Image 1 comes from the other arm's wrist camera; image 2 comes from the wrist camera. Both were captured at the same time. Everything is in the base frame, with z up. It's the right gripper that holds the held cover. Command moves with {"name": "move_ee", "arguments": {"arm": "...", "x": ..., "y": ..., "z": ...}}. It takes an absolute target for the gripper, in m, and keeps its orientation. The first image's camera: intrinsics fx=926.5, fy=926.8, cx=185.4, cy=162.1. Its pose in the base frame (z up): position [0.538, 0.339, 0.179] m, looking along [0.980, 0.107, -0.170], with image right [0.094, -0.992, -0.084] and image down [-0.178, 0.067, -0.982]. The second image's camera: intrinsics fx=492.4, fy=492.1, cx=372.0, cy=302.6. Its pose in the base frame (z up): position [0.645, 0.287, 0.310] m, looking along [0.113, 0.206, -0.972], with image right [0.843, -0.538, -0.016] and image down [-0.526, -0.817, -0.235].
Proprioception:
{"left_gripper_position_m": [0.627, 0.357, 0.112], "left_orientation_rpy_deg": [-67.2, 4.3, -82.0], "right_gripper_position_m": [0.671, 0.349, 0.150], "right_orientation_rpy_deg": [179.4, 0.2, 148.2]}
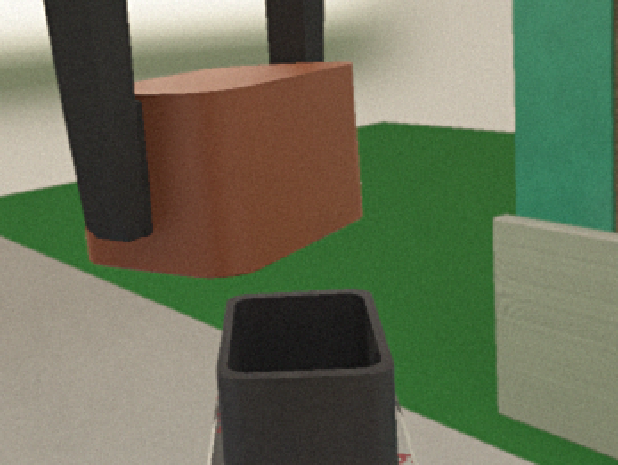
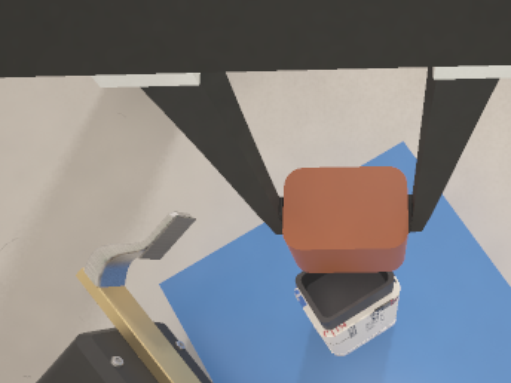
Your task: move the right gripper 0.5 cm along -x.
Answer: {"name": "move_ee", "arguments": {"arm": "right", "x": 0.666, "y": 0.349, "z": 0.150}}
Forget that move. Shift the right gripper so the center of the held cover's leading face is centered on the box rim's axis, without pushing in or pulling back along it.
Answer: {"name": "move_ee", "arguments": {"arm": "right", "x": 0.662, "y": 0.340, "z": 0.150}}
